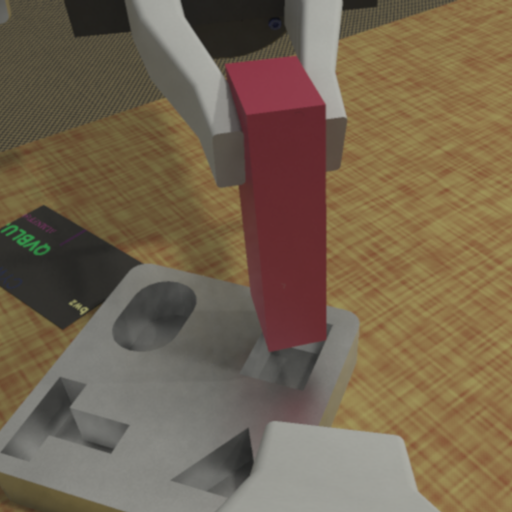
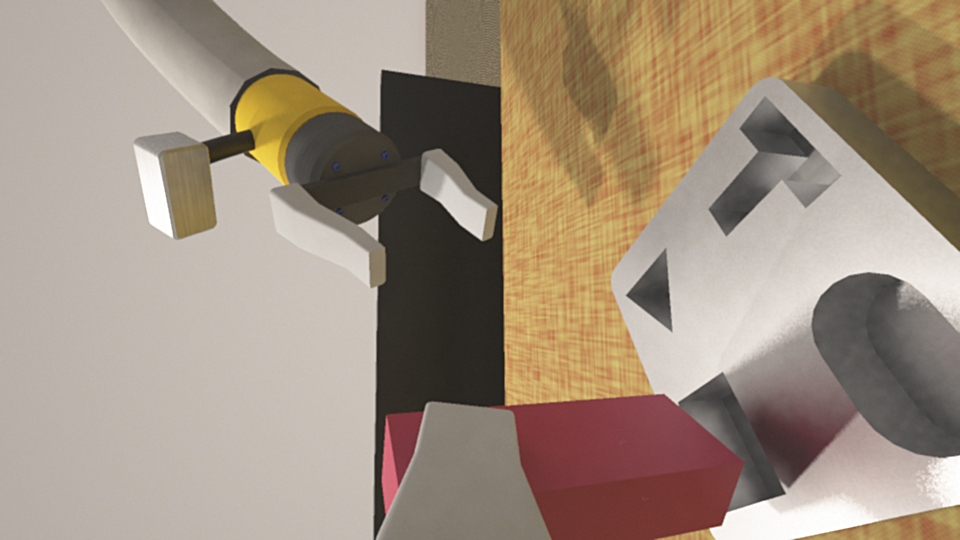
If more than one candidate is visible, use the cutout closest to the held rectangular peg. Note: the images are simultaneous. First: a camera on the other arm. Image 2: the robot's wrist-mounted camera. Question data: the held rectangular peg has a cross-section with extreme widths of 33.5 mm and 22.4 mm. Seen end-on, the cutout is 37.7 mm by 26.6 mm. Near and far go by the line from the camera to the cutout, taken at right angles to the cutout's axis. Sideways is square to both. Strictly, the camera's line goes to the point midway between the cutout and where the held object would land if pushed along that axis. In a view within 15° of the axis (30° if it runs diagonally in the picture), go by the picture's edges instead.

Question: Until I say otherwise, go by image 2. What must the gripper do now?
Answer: Roll the held rectangular peg 34 deg clockwise, as seen from its back end. Move the held rectangular peg 2.5 mm up in the image. Then push it straight in.
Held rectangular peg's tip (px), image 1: [287, 316]
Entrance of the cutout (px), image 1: [287, 348]
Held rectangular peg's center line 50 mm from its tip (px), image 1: [280, 209]
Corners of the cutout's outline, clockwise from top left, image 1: [274, 310], [333, 324], [303, 391], [239, 373]
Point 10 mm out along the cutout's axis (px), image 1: [287, 331]
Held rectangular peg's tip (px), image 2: [690, 454]
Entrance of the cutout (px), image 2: [724, 441]
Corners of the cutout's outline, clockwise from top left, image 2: [677, 402], [722, 371], [786, 494], [725, 513]
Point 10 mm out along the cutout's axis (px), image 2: [699, 444]
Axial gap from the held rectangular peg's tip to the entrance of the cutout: 15.5 mm
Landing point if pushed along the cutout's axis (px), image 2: [729, 449]
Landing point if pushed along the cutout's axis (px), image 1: [288, 343]
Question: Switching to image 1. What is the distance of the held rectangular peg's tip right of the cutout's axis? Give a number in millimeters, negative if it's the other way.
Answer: 0.3
